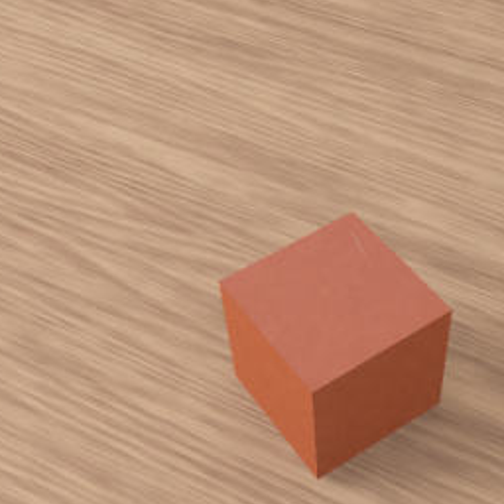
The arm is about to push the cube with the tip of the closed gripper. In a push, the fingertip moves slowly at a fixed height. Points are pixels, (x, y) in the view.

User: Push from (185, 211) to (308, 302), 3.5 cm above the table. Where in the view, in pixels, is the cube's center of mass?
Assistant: (335, 345)

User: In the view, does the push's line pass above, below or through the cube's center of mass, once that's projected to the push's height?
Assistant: Through it

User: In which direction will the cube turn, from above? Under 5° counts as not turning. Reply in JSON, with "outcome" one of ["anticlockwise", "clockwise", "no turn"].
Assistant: {"outcome": "no turn"}
